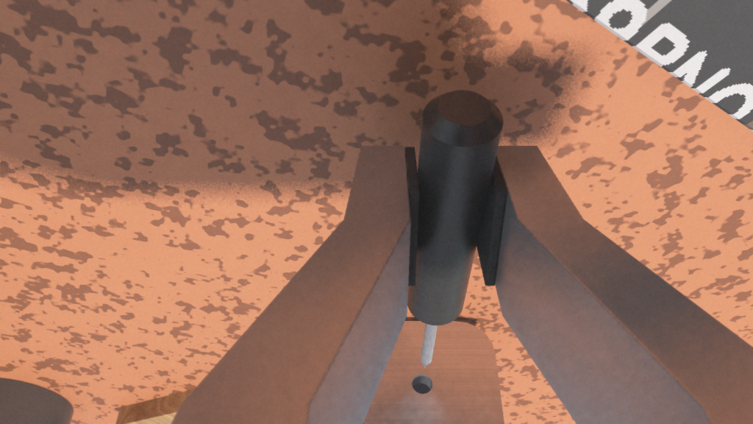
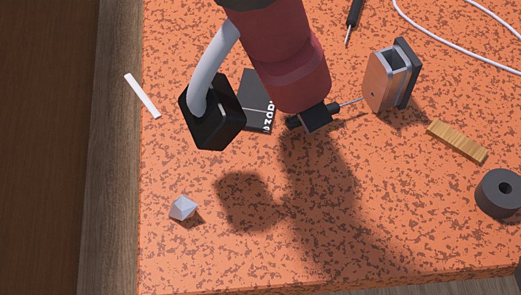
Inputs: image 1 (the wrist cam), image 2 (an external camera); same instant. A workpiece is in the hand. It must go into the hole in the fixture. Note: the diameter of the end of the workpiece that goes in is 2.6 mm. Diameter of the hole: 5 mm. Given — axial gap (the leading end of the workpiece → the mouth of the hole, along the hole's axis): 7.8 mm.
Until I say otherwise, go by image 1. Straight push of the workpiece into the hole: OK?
Yes. It's lined up and straight, so slide it straight in.
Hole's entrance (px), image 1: (422, 383)
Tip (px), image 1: (425, 366)
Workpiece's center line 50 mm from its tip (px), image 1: (444, 237)
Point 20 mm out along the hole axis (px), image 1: (427, 344)
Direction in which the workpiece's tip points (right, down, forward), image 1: [-0.01, 0.63, 0.78]
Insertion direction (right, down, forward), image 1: [0.00, 0.63, 0.78]
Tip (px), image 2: (364, 97)
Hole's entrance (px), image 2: (372, 94)
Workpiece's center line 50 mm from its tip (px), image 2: (316, 114)
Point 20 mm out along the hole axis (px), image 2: (353, 101)
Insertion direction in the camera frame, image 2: [0.92, -0.33, 0.21]
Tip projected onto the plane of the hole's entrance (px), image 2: (372, 95)
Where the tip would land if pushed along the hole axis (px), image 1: (423, 381)
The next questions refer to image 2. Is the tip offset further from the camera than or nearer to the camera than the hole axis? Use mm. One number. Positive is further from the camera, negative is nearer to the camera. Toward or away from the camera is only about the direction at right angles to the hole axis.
1
